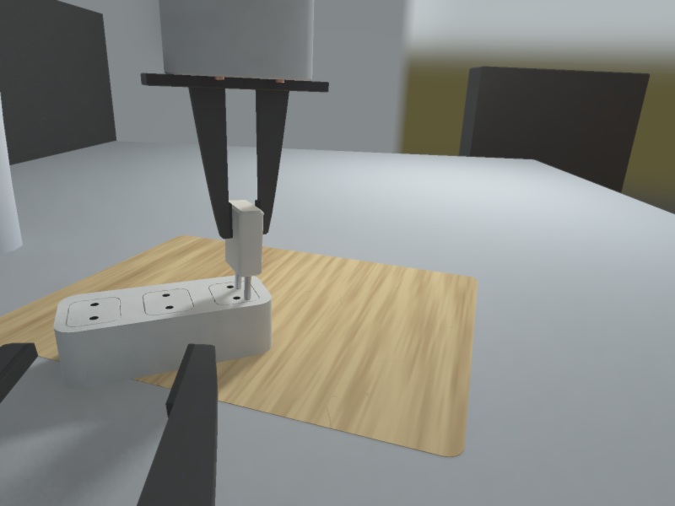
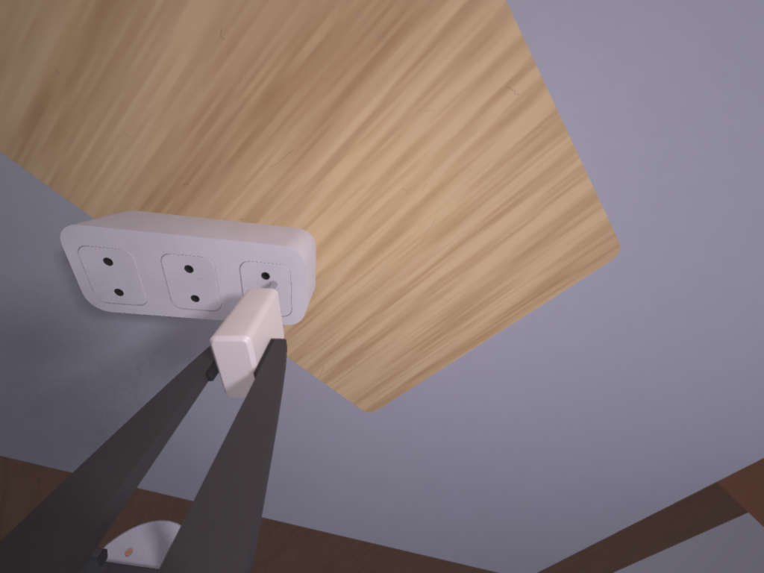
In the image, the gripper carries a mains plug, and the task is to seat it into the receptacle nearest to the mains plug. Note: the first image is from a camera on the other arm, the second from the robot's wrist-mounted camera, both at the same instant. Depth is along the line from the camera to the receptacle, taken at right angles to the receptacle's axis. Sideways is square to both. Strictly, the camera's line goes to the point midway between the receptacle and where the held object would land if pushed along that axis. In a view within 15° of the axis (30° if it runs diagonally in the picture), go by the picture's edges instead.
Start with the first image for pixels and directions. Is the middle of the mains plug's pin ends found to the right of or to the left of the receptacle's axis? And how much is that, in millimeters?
6.0 mm right

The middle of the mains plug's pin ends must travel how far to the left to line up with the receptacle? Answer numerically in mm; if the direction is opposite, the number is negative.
+6.0

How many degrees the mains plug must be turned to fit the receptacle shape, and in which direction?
5° clockwise

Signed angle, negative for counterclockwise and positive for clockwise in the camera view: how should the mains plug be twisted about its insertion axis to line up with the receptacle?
5°

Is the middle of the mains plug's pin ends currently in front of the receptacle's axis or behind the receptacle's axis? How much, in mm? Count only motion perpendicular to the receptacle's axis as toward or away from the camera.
3.1 mm in front

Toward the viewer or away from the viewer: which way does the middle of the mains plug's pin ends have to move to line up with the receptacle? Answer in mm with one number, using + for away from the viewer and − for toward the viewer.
+3.1

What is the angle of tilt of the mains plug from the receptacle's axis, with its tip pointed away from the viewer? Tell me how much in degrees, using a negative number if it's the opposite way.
-1

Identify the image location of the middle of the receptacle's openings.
(233, 292)

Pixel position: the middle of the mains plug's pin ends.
(242, 293)

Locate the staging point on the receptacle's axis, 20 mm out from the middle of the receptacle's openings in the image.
(232, 264)

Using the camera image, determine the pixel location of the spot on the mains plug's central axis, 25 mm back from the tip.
(243, 257)

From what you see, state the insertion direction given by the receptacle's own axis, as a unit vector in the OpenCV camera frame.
[-0.04, 0.94, 0.33]

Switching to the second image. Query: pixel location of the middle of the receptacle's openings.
(266, 290)

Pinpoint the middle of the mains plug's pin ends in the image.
(275, 298)

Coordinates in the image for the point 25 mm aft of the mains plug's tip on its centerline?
(263, 321)

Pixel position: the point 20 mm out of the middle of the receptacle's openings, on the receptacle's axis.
(253, 308)

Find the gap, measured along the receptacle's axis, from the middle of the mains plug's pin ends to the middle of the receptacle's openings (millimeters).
0.2

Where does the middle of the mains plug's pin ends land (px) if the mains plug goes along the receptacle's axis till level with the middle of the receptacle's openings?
(276, 297)

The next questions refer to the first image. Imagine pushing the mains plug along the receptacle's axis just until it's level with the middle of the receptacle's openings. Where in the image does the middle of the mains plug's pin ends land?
(242, 293)
